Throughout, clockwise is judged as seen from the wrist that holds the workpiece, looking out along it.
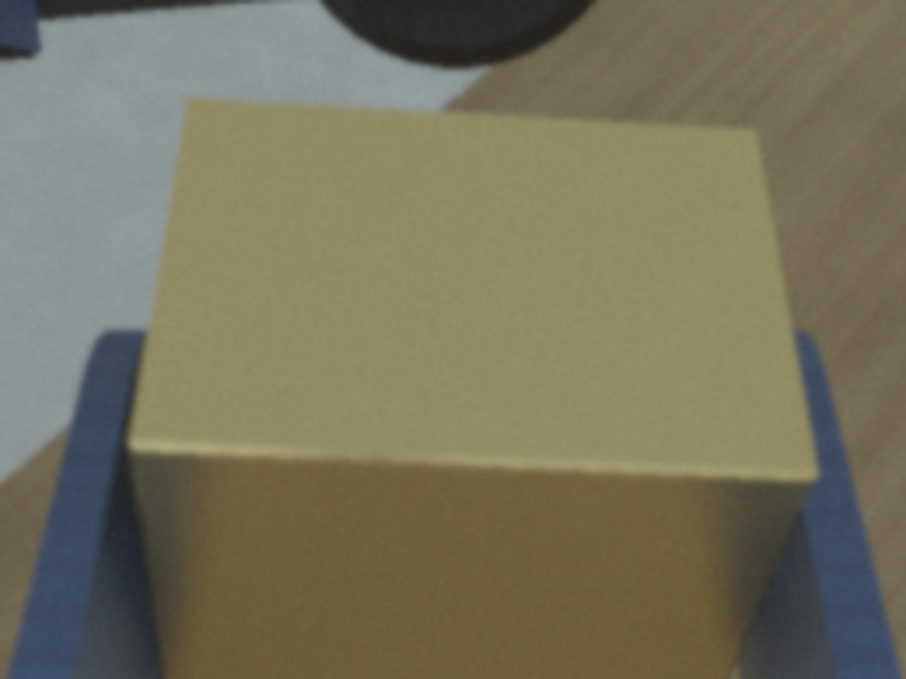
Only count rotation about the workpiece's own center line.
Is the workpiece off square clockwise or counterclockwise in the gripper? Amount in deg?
clockwise, 4°
